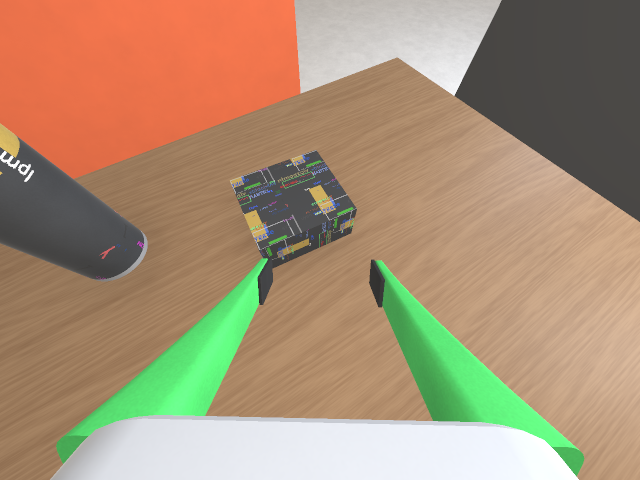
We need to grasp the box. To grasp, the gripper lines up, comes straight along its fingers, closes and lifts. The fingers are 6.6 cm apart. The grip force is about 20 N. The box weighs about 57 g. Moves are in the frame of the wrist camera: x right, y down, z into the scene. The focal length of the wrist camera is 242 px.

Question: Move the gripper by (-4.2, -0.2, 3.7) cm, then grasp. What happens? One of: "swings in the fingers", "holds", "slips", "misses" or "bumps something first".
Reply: slips
